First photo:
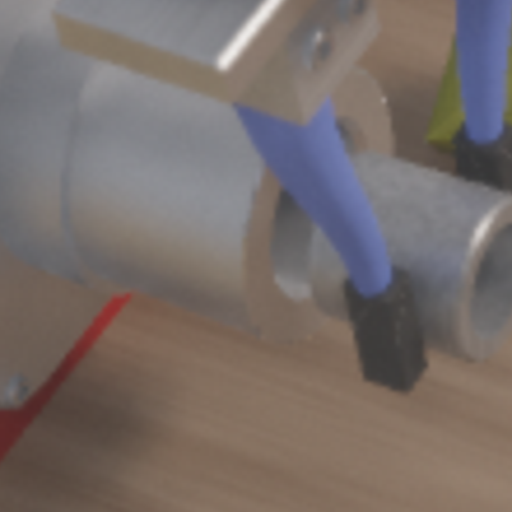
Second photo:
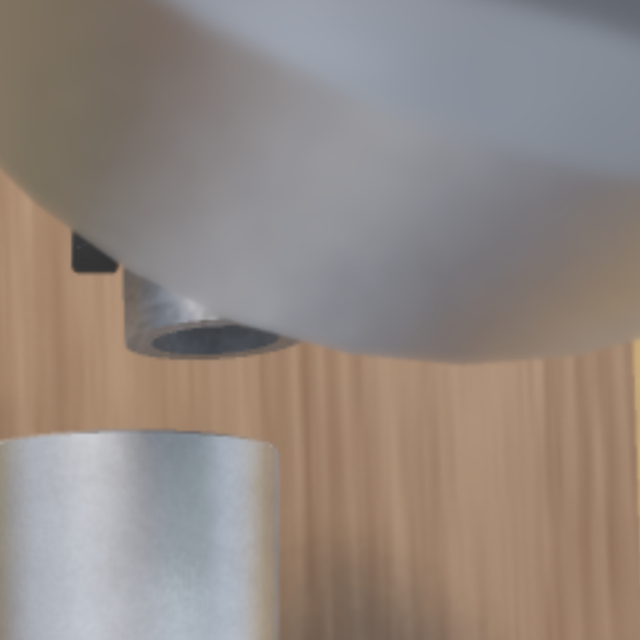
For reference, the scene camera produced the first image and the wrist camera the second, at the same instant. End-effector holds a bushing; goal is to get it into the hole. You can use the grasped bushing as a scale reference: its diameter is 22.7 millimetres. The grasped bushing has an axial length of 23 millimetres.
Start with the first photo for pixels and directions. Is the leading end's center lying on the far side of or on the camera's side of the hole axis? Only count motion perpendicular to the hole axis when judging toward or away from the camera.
camera's side
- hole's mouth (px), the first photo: (321, 208)
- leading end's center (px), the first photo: (351, 234)
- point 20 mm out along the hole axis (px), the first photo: (444, 253)
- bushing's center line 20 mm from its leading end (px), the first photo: (482, 276)
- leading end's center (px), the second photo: (215, 341)
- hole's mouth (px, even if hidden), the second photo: (128, 452)
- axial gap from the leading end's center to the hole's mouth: 13 mm
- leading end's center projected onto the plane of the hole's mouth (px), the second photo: (215, 441)
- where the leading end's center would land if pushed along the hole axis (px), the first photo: (272, 205)
